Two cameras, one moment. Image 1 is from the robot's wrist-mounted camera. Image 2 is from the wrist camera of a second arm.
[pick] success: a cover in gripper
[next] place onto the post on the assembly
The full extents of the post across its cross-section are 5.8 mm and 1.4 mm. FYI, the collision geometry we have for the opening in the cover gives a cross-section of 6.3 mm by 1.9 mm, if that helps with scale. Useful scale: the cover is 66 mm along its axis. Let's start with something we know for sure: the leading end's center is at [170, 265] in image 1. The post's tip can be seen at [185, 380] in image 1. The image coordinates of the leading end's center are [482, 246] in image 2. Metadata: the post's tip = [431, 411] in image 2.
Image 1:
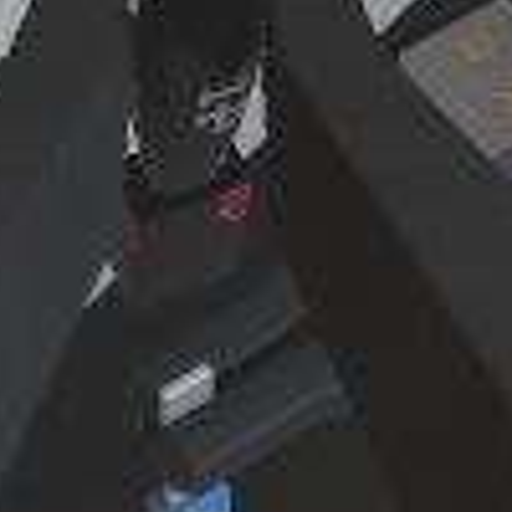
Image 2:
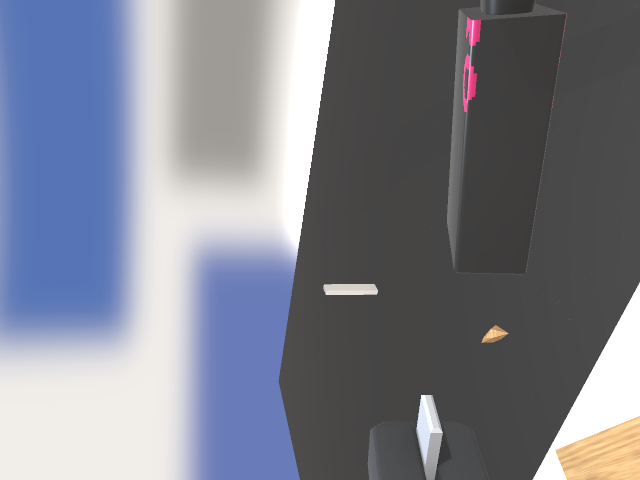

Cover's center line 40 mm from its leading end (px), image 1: [194, 69]
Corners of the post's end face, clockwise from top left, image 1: [158, 389], [205, 359], [213, 370], [165, 400]
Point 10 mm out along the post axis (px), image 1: [185, 341]
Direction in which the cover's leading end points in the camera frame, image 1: [-0.06, 0.56, 0.83]
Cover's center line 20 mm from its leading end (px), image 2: [504, 27]
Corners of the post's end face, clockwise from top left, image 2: [421, 393], [432, 393], [443, 430], [430, 430]
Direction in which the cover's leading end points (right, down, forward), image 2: [0.08, 0.87, 0.49]
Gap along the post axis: 23.1 mm
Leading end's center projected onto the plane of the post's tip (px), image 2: [451, 411]
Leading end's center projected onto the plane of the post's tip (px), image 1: [173, 360]

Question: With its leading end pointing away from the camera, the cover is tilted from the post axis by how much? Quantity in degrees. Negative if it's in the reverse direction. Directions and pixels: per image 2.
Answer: +3

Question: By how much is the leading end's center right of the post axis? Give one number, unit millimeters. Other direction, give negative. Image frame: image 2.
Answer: +2.3

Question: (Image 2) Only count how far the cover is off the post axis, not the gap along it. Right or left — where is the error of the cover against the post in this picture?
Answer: Right

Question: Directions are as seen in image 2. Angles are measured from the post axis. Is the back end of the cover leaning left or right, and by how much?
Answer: Left, 4°

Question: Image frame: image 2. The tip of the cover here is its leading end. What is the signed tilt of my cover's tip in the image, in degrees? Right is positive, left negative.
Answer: 4°

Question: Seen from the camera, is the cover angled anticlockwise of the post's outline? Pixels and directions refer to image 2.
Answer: No

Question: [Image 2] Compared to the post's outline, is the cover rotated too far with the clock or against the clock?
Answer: with

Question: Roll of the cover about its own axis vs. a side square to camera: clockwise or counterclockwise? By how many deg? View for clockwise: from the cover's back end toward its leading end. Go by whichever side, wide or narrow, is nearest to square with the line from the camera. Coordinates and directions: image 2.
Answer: Counterclockwise, 10°

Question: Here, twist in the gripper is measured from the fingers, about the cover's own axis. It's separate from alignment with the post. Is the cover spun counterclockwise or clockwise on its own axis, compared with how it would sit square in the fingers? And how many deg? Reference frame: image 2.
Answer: Counterclockwise, 23°

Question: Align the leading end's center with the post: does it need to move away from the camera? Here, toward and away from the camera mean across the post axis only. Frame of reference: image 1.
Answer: No

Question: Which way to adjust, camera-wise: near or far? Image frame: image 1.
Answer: Near.
